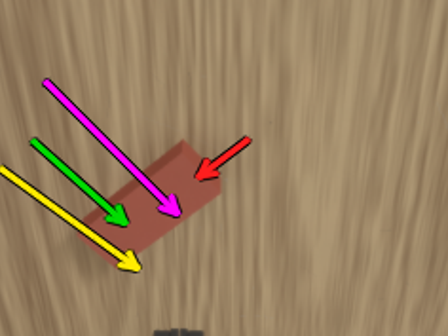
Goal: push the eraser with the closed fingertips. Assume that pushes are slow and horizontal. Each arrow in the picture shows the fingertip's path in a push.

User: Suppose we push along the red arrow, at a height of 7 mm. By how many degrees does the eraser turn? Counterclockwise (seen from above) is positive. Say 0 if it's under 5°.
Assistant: 0
